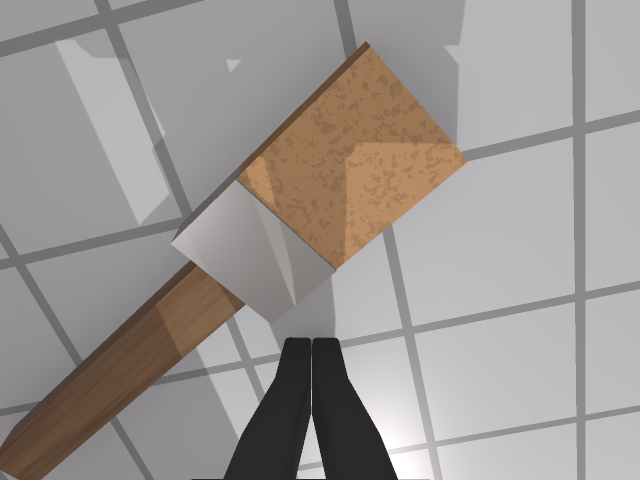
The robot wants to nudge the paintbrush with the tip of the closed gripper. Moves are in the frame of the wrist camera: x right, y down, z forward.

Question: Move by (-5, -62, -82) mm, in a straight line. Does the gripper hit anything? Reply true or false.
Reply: true
